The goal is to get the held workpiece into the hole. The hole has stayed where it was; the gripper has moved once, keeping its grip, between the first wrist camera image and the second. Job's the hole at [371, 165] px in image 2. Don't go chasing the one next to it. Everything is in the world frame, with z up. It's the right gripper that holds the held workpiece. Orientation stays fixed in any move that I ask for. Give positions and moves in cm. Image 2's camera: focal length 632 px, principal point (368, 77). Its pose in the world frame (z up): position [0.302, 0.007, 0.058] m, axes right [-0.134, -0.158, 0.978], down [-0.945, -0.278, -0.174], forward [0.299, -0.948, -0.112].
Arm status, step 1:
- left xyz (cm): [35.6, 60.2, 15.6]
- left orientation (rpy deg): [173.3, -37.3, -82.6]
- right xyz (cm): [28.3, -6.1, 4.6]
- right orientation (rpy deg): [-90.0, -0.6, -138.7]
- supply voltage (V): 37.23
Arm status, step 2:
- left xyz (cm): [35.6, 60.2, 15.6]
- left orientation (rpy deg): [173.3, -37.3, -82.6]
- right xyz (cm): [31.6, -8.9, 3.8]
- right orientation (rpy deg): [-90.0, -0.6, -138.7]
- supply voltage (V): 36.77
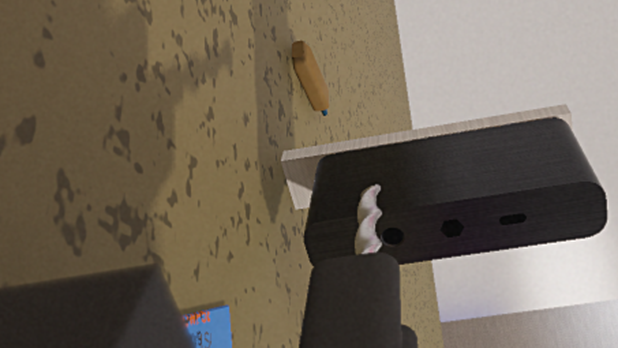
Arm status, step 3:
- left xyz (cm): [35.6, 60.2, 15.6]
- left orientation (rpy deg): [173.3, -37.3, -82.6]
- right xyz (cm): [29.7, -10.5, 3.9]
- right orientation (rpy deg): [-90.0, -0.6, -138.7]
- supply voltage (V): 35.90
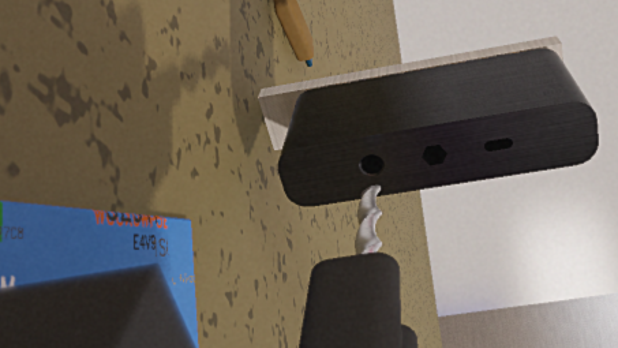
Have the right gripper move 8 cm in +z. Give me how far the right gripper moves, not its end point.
[0.0, 0.0, 8.0]
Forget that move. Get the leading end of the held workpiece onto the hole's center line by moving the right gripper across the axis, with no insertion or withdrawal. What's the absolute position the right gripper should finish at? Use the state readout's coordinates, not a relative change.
[29.7, -10.5, 3.9]
